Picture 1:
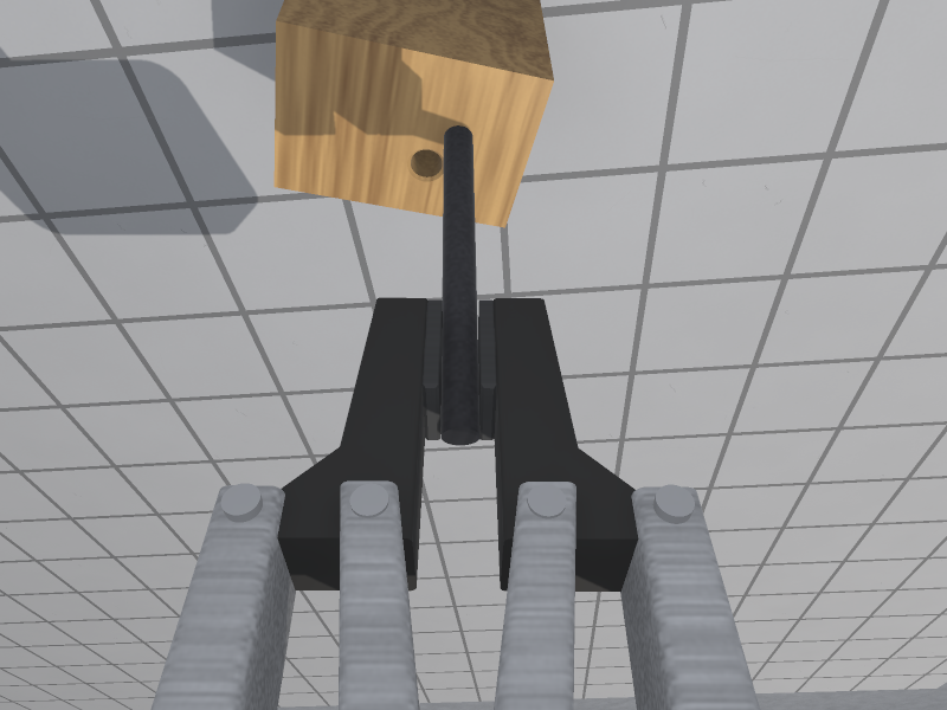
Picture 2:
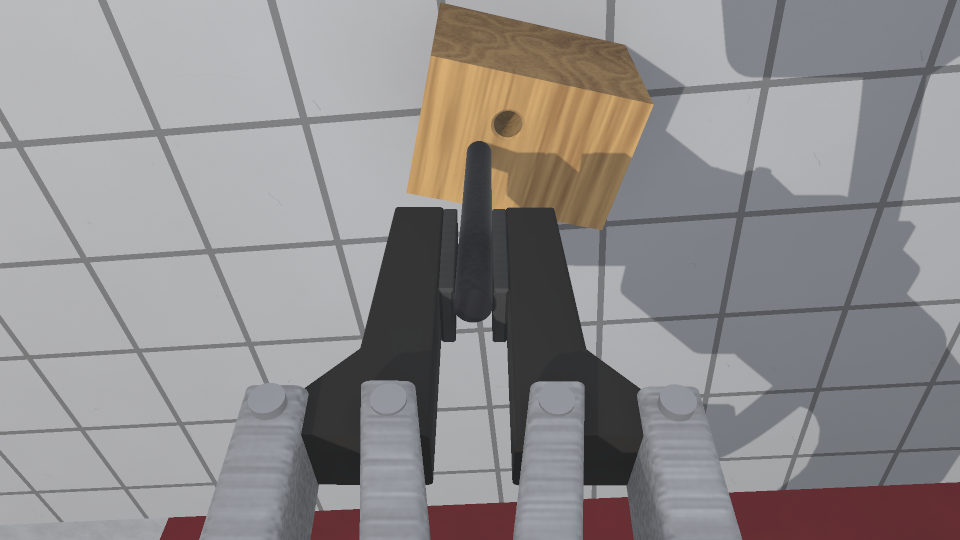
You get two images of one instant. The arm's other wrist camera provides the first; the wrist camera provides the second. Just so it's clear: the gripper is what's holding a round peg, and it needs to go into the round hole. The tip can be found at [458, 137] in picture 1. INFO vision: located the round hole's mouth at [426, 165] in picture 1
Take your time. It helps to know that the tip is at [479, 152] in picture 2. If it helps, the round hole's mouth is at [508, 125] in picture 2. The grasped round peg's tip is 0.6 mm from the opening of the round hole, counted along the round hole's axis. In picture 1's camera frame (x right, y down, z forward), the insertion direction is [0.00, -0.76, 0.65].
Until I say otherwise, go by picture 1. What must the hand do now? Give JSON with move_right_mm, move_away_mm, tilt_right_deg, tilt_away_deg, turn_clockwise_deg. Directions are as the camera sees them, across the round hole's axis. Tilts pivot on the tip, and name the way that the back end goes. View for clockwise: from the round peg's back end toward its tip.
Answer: {"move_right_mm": -6.5, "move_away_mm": 7.3, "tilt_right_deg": -1, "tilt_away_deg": -8, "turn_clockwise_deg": 0}
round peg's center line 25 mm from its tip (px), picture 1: [459, 228]
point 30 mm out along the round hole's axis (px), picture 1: [420, 258]
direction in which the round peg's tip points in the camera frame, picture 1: [-0.01, -0.85, 0.53]
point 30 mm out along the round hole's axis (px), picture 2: [512, 192]
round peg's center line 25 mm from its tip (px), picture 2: [477, 194]
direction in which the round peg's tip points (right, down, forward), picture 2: [0.01, -0.50, 0.87]
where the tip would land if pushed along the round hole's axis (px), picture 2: [479, 151]
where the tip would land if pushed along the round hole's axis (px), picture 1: [458, 136]

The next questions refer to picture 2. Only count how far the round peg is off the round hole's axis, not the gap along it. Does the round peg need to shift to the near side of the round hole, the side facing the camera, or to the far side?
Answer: near
